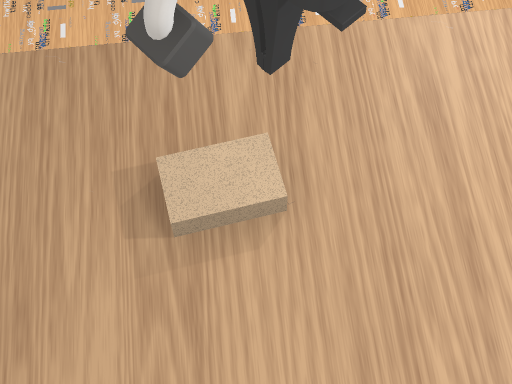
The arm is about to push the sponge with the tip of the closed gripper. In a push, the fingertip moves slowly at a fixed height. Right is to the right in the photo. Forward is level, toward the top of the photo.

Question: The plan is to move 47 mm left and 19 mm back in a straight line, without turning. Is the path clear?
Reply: Yes.
